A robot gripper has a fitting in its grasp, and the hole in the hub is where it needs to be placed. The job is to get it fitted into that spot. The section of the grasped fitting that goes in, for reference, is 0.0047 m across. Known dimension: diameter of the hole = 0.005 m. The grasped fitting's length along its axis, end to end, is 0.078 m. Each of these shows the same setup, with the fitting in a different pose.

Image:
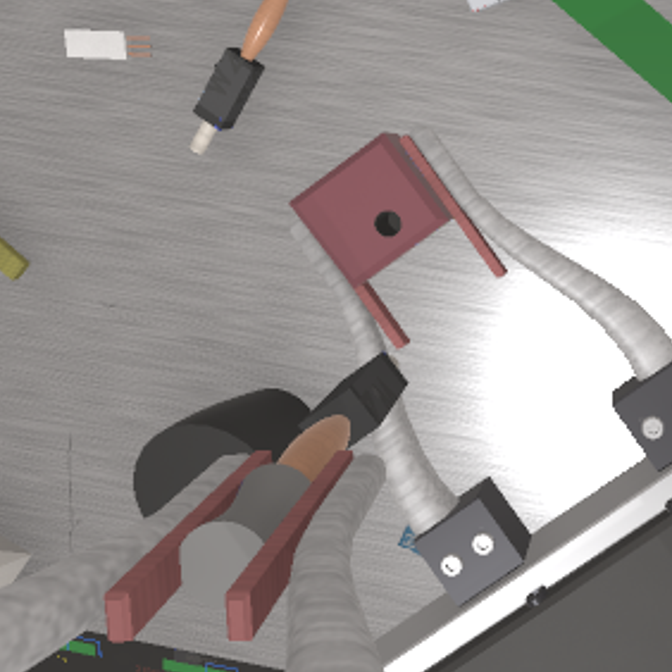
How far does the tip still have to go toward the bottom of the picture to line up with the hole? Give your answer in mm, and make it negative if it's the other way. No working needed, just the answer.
-28
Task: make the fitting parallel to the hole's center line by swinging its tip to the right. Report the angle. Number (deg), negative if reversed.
1
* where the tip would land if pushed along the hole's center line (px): (390, 362)
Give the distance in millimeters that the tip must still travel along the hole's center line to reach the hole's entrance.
Unclear when looking along the axis: probably 0 to 5 mm. A side view would help.

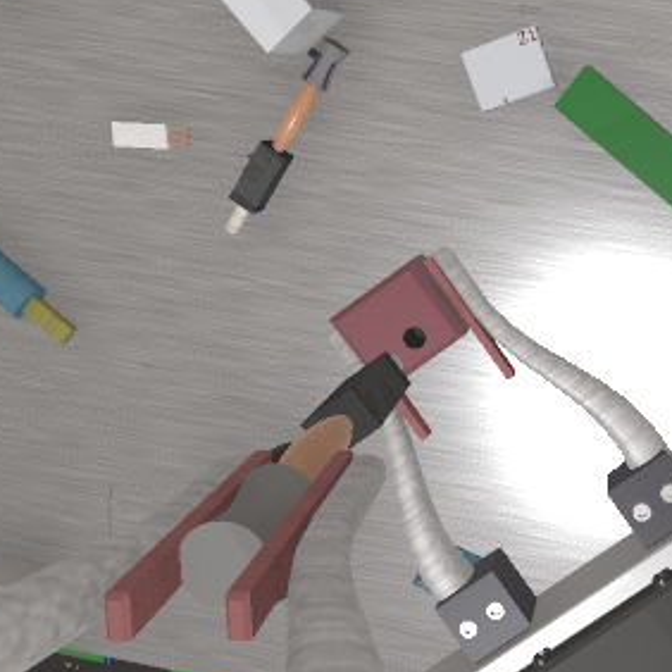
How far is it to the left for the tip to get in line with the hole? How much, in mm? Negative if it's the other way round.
0
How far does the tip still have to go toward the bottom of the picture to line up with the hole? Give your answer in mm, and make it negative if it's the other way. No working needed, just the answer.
0
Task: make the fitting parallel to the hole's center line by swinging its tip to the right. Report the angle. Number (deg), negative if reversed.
0
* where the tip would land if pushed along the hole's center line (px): (414, 338)
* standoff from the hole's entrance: 25 mm
